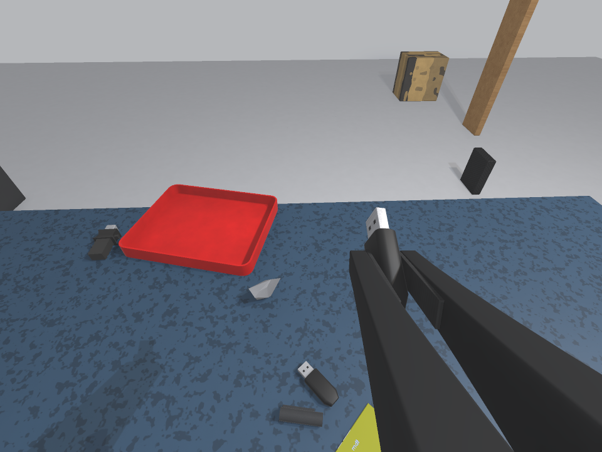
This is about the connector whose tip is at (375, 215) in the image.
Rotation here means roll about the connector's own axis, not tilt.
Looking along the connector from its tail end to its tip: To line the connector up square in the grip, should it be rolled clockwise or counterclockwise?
counterclockwise
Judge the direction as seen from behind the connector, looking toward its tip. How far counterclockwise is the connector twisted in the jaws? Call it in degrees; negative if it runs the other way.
-11.3
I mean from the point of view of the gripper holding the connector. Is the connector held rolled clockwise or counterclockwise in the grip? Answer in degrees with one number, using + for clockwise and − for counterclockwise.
+11.3
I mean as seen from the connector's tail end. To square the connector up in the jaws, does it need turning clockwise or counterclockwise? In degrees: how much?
11.3 deg counterclockwise
